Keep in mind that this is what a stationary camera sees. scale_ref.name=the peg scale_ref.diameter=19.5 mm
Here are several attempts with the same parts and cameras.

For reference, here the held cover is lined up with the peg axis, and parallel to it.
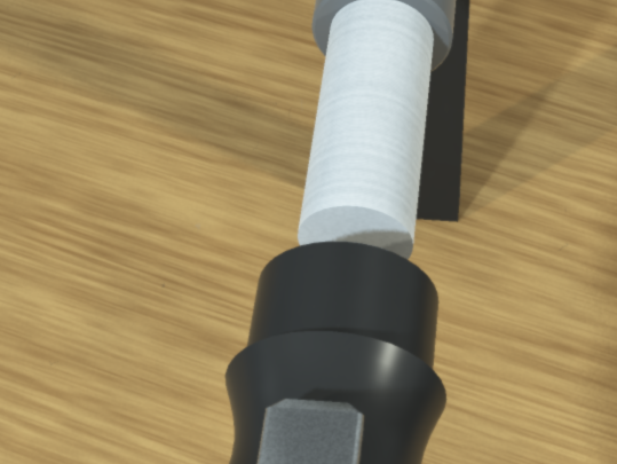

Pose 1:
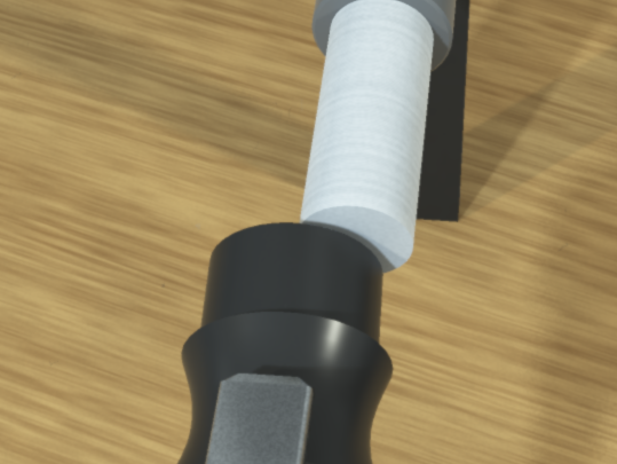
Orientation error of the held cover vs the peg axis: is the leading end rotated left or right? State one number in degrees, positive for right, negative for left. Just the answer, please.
-3
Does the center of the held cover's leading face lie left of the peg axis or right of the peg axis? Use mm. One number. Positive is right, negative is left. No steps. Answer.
-9.1
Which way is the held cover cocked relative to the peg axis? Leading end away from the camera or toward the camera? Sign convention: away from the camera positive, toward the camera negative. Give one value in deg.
-3
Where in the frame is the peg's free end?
(355, 241)
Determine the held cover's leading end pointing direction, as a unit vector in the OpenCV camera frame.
[0.01, -0.85, 0.53]

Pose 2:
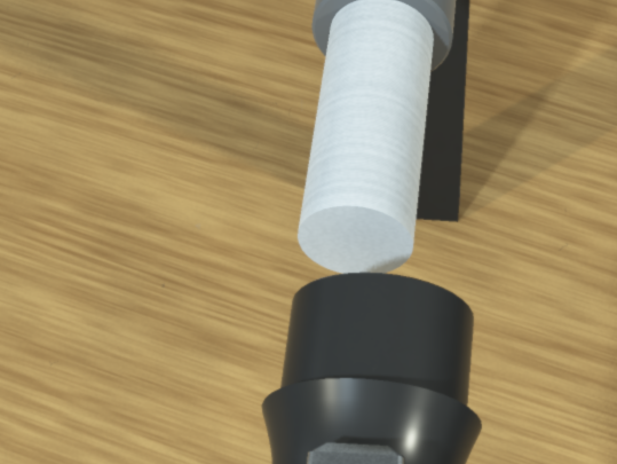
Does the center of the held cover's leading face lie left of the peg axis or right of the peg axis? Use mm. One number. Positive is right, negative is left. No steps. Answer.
5.9
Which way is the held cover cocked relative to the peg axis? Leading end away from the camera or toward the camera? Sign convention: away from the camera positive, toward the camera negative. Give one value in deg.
-10
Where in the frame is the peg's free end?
(355, 241)
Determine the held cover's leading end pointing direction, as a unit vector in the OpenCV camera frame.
[0.06, -0.90, 0.43]

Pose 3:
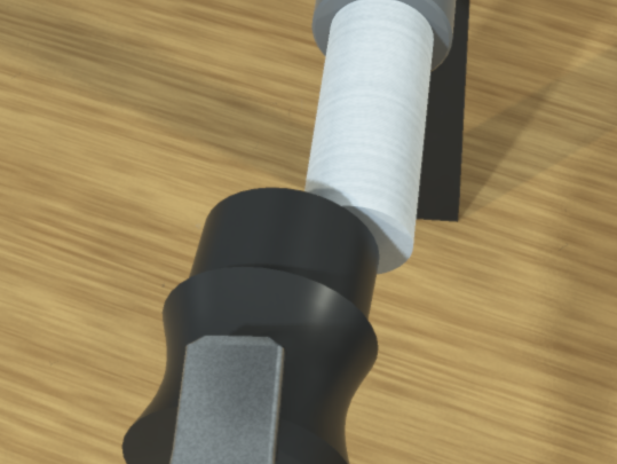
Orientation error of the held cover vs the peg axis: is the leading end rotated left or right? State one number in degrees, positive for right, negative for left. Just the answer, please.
3
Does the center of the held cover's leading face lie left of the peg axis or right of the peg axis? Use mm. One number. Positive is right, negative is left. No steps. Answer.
-10.4
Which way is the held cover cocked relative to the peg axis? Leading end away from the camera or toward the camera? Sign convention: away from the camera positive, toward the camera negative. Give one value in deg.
2
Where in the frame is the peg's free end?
(355, 241)
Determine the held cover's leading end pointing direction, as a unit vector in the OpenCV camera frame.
[0.10, -0.78, 0.62]

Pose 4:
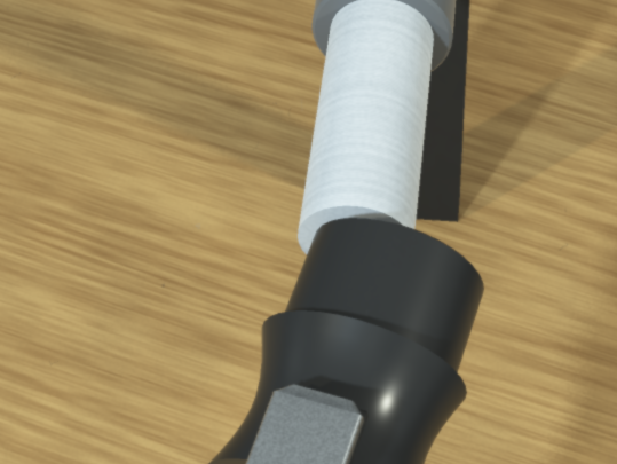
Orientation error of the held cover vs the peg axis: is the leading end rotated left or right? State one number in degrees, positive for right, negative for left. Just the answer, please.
12
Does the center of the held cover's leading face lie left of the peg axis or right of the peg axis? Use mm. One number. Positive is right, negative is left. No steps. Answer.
7.7
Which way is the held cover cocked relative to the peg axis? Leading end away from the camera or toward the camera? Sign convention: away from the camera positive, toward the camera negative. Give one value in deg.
-11
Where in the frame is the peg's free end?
(355, 241)
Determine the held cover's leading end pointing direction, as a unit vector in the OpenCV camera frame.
[0.28, -0.86, 0.42]
